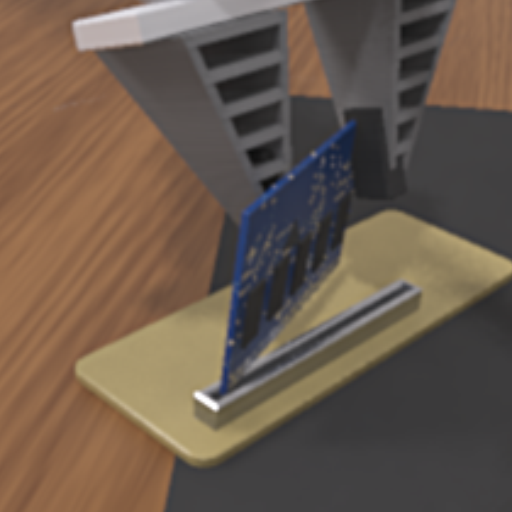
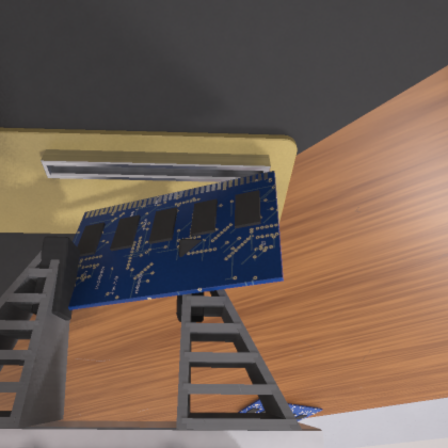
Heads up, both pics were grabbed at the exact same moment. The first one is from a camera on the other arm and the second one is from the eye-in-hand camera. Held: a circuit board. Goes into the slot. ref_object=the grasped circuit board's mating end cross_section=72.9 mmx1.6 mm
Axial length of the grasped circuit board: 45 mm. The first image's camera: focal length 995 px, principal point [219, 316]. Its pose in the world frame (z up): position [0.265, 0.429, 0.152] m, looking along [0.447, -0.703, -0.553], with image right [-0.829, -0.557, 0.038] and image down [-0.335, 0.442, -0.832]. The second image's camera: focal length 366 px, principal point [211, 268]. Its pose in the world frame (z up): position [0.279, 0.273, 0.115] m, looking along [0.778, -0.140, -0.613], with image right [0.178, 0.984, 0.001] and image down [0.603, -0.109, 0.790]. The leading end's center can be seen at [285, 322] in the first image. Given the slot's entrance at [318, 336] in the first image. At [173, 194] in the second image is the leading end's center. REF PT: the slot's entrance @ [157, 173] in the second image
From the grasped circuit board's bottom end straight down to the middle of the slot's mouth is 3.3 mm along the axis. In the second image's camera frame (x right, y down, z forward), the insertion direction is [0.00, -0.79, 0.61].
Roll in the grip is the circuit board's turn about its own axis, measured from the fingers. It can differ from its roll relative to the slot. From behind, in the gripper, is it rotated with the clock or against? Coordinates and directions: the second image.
against
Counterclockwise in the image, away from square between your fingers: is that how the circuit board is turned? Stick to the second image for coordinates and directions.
Yes
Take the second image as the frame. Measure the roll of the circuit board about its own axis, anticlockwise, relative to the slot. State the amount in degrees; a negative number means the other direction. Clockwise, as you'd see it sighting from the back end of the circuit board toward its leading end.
19
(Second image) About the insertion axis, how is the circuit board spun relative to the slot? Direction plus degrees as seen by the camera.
CCW 19°
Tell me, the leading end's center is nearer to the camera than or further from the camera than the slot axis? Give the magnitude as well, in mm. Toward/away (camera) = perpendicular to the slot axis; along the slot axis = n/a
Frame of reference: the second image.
further, 5.6 mm
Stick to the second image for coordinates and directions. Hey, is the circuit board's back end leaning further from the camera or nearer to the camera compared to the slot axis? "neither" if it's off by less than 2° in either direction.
neither
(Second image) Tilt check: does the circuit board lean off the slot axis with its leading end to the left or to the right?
right
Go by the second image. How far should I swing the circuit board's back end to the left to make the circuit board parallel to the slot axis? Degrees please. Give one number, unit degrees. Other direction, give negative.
-4
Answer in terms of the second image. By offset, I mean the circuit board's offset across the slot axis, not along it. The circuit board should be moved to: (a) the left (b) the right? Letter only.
a
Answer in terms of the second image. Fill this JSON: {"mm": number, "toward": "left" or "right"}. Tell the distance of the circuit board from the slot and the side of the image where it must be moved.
{"mm": 6.4, "toward": "left"}
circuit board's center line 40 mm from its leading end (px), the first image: [309, 176]
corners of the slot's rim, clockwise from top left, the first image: [208, 393], [402, 283], [411, 288], [217, 399]
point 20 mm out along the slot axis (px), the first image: [325, 268]
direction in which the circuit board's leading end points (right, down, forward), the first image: [-0.10, 0.84, 0.53]
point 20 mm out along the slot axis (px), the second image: [151, 212]
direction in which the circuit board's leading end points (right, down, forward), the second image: [0.06, -0.77, 0.64]
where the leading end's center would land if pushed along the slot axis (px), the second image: [173, 188]
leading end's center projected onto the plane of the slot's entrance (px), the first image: [284, 333]
